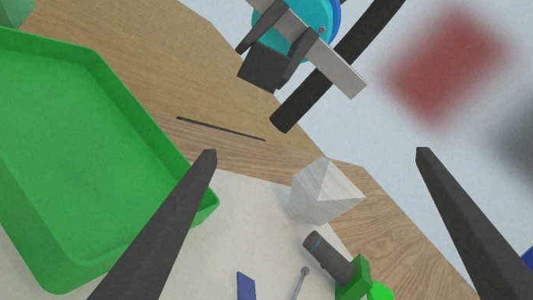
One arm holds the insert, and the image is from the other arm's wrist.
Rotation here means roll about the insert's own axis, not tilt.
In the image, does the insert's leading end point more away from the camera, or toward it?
toward
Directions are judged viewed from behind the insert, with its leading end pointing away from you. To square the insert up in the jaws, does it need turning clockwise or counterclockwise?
counterclockwise
